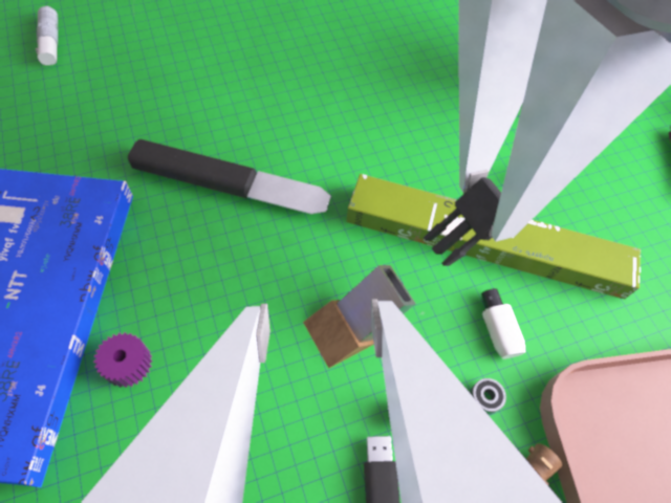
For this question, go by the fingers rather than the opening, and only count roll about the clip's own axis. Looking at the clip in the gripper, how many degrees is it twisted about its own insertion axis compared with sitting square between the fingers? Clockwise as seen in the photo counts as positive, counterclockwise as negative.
-14°

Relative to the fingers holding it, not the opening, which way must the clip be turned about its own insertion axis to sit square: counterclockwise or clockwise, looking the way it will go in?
Clockwise
